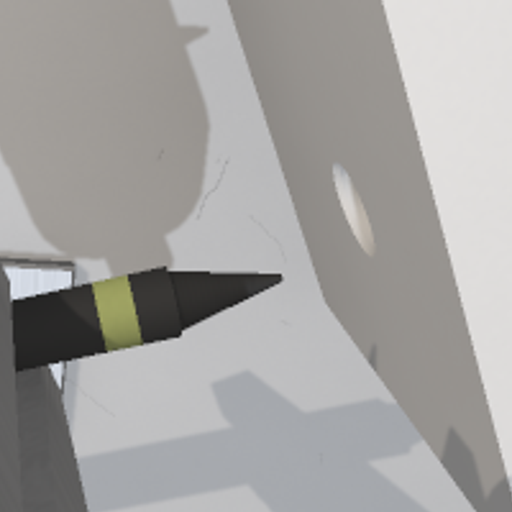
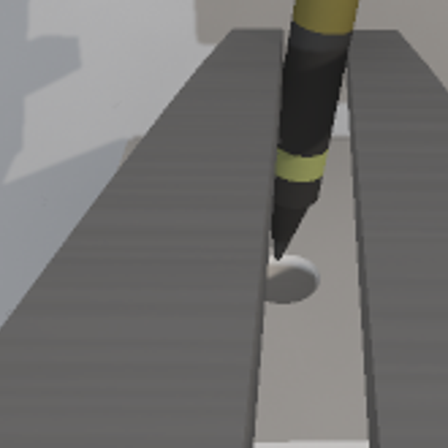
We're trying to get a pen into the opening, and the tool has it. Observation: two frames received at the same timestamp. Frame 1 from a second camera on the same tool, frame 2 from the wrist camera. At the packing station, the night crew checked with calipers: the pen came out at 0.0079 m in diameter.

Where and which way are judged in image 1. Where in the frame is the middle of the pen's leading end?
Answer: (282, 277)
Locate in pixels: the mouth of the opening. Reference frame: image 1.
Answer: (353, 209)
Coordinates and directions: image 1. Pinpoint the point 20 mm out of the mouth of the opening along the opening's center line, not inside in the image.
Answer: (186, 273)
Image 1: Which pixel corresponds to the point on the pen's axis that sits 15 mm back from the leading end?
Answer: (145, 307)
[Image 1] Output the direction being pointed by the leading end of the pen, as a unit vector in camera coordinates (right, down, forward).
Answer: [0.97, -0.21, -0.11]
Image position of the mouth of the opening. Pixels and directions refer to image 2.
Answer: (283, 278)
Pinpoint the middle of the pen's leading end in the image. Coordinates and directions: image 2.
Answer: (277, 259)
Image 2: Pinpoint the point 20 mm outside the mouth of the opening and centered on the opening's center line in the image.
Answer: (282, 172)
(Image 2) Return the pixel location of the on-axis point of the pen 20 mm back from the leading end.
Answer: (300, 141)
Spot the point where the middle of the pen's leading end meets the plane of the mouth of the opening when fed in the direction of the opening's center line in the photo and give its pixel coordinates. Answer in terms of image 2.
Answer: (278, 316)
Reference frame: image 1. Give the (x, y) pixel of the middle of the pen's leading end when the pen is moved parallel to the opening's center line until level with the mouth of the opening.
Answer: (380, 240)
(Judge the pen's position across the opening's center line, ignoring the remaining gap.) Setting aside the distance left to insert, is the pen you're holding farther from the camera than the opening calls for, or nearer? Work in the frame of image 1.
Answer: Nearer
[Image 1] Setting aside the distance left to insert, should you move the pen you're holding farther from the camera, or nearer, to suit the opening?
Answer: Farther
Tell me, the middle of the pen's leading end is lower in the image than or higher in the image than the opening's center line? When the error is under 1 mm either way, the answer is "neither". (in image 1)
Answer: Lower
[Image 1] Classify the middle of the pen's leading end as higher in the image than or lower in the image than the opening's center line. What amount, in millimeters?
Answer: 4.2 mm lower
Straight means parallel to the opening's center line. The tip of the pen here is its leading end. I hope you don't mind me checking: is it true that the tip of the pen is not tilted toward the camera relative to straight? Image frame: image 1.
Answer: Yes
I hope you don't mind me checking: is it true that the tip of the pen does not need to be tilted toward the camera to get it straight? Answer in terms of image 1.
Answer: No
